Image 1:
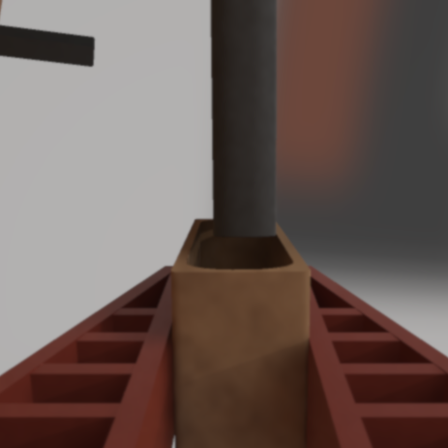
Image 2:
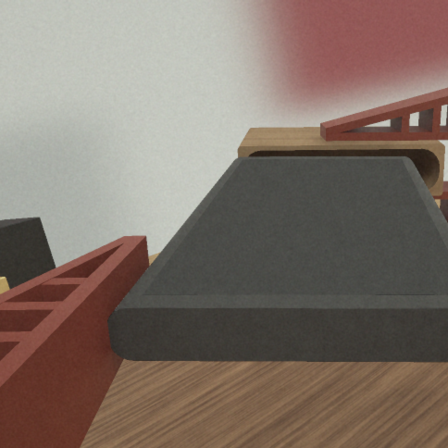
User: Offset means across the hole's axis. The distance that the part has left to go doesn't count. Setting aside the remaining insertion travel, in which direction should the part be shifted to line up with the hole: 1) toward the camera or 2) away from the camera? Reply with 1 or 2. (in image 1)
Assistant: 1

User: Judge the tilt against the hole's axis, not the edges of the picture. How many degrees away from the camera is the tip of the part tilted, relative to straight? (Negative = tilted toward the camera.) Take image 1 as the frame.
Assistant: -2.7°

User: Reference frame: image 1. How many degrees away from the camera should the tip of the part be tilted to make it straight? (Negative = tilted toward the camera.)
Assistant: 2.7°

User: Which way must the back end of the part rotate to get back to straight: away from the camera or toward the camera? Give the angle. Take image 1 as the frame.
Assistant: Toward the camera, 2.7°

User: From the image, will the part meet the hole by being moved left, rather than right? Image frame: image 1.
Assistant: Yes

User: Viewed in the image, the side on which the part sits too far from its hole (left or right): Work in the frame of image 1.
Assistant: Right
